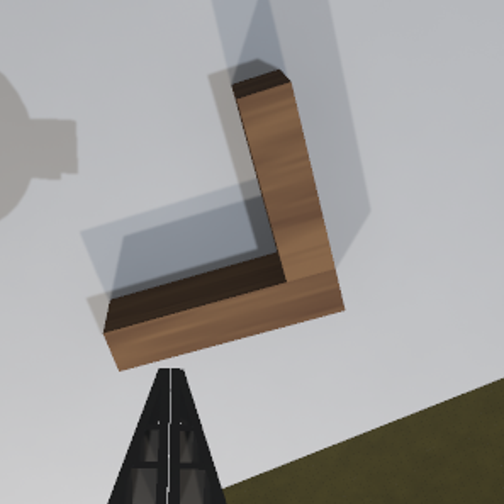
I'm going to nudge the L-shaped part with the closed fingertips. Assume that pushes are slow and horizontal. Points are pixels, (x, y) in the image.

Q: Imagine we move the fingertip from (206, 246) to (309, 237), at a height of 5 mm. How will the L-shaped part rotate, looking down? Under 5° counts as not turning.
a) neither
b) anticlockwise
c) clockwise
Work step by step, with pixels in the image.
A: In the image, it goes mostly right.
The center of mass is at (246, 252). Projected to the push's height, it's at (244, 242).
The push's line passes through the center of mass.
Pushing right, through the center of mass, slides it with almost no turn.
Answer: a
